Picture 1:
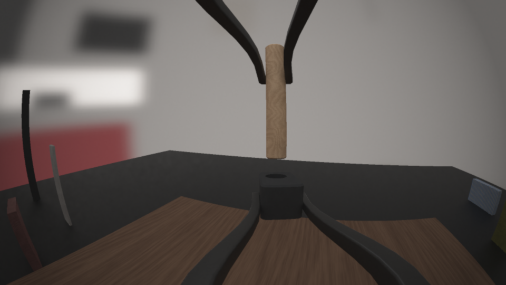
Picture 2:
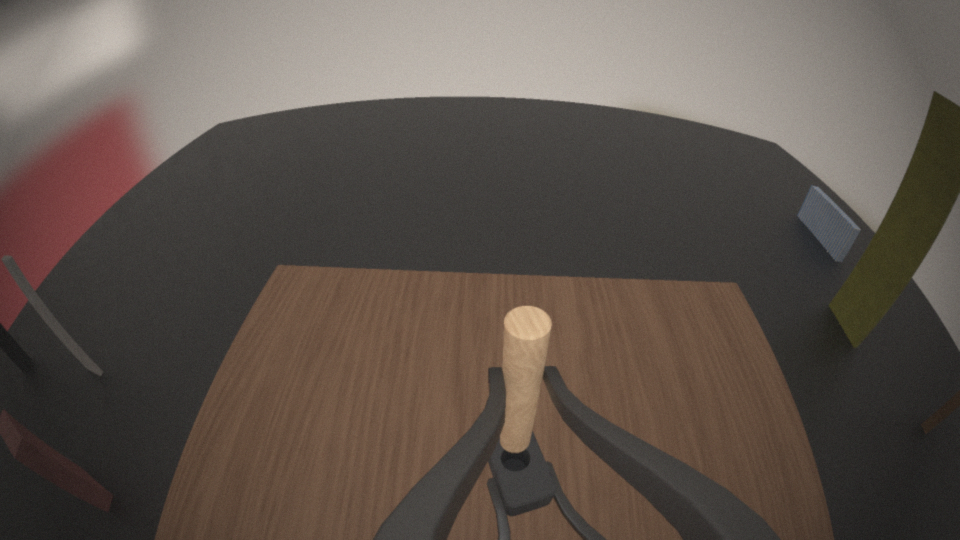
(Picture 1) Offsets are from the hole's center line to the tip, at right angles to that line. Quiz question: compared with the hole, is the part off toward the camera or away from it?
Away from it
